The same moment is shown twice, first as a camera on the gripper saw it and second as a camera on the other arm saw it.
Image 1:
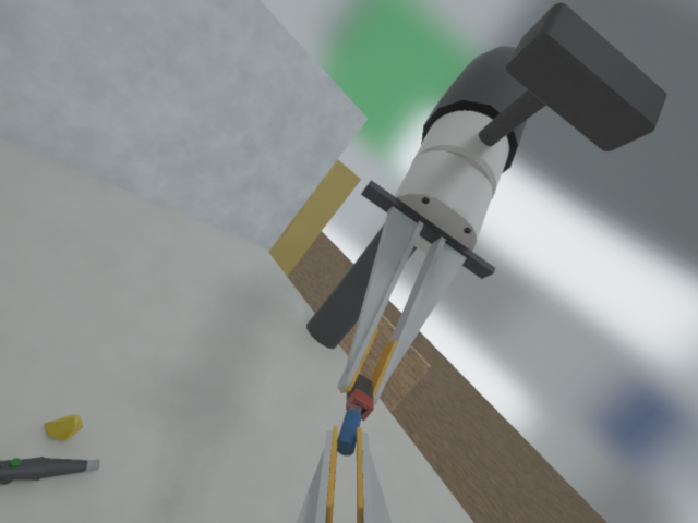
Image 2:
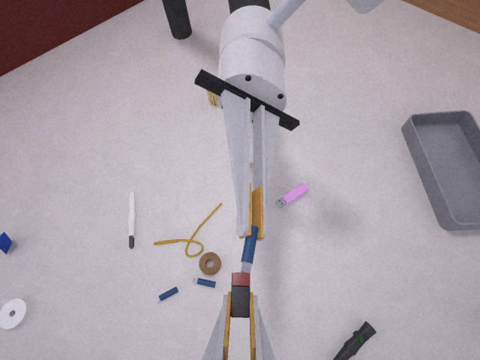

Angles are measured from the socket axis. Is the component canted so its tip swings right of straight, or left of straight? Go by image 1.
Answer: Right
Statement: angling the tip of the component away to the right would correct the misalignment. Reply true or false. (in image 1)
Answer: false
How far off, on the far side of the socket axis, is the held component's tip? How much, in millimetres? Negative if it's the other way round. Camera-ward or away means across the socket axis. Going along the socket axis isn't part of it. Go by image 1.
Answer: -1.2
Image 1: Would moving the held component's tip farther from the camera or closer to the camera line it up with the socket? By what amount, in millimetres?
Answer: farther, 1.2 mm
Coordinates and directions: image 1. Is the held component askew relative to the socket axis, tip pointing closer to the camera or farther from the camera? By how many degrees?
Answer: farther, 6.0°
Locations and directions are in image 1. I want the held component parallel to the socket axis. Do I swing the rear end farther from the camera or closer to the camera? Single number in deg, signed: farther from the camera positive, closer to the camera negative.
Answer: 6.0
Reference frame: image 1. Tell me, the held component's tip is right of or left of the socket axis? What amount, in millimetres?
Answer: left, 2.2 mm
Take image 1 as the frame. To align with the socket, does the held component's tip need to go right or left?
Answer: right
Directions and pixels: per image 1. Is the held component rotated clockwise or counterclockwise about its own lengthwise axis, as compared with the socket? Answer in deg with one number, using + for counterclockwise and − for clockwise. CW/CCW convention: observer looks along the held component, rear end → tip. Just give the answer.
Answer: 20.2
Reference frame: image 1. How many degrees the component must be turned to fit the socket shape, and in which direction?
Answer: 20.2° clockwise
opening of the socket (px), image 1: x=359, y=409
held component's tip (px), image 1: x=355, y=408
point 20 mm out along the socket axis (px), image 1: x=360, y=439
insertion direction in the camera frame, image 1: [0.02, -0.25, 0.97]
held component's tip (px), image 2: x=244, y=272
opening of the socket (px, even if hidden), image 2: x=240, y=273
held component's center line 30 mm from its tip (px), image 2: x=253, y=227
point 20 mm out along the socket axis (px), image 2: x=241, y=241
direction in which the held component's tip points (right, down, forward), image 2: [-0.19, 0.86, -0.47]
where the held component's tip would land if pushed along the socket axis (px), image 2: x=244, y=274
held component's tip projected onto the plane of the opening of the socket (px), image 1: x=355, y=407
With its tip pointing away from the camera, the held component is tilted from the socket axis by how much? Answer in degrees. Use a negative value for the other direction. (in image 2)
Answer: 0.4
